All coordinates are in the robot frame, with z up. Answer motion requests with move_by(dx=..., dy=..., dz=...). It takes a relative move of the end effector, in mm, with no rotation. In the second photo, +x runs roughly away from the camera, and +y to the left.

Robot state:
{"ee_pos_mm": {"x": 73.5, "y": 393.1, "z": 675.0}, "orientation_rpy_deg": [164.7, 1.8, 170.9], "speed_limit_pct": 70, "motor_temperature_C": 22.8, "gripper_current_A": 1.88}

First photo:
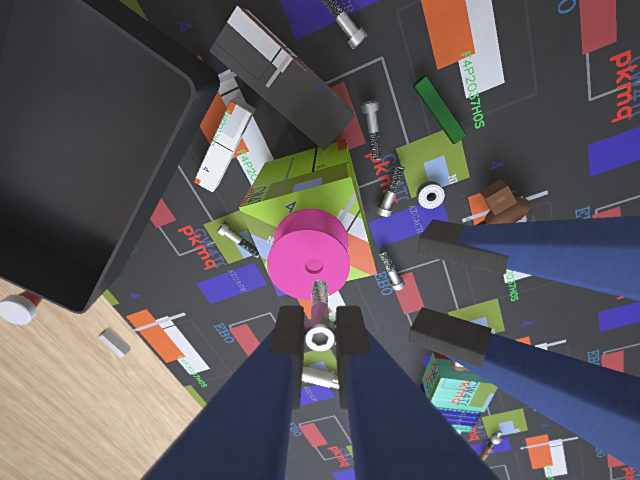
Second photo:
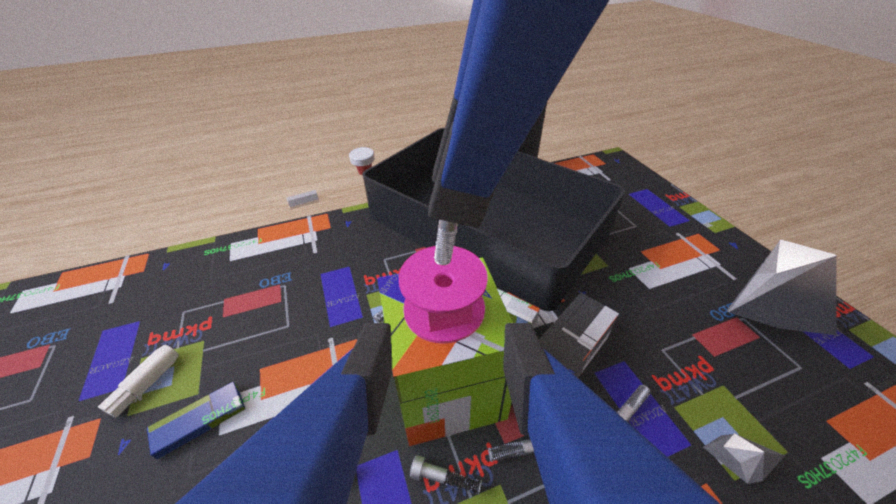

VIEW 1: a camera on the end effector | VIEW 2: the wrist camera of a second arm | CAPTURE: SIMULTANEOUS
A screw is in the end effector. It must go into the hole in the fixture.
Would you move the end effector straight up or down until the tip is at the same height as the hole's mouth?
move_by(dx=0.0, dy=0.0, dz=-17.8)

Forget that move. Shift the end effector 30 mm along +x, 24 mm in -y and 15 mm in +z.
move_by(dx=30.0, dy=-24.0, dz=15.0)
